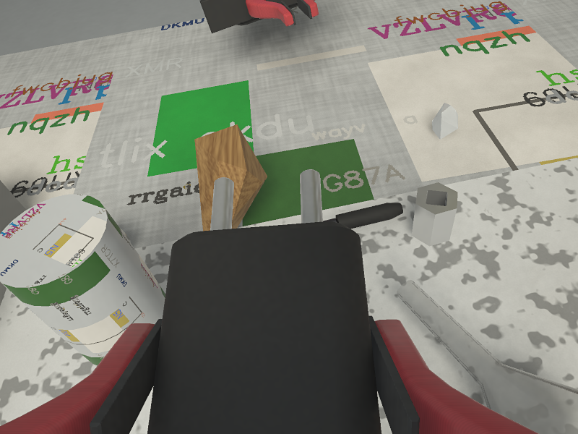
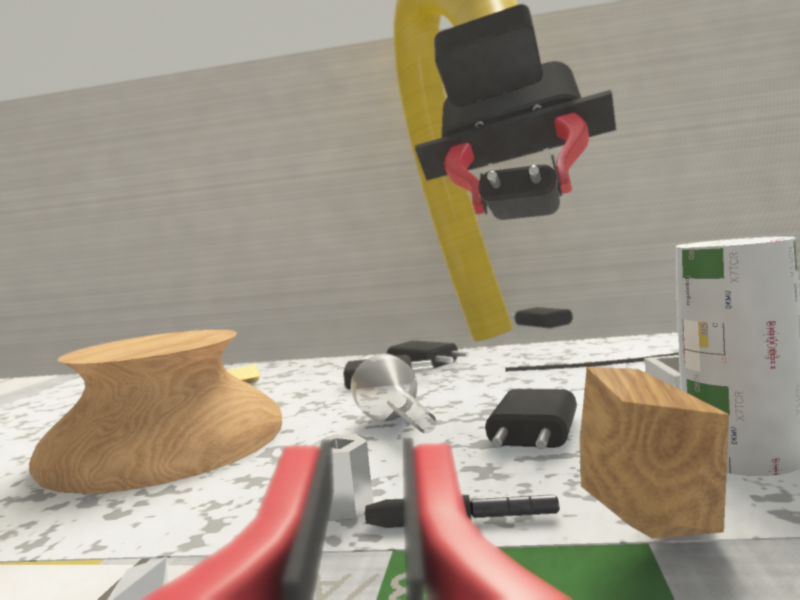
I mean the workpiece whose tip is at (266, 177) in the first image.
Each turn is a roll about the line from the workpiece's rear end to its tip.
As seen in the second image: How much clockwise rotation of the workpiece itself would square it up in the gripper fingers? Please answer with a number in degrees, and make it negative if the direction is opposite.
-8
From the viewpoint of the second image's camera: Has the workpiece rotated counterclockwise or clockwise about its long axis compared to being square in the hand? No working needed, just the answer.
clockwise
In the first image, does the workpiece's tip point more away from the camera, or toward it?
away
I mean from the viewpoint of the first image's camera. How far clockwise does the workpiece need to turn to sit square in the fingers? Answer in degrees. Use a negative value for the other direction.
8
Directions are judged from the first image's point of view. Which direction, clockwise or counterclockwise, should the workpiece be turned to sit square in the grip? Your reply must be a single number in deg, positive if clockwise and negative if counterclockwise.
8
